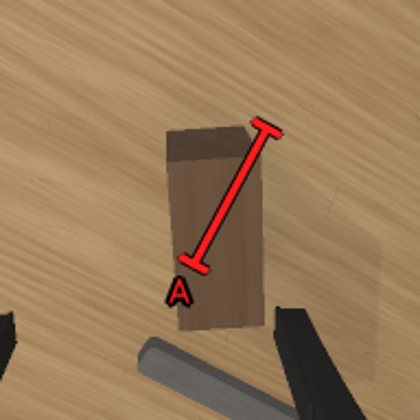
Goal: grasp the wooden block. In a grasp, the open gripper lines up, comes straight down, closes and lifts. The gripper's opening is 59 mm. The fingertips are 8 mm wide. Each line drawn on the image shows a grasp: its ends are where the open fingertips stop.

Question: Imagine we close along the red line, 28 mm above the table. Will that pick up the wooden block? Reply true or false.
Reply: false
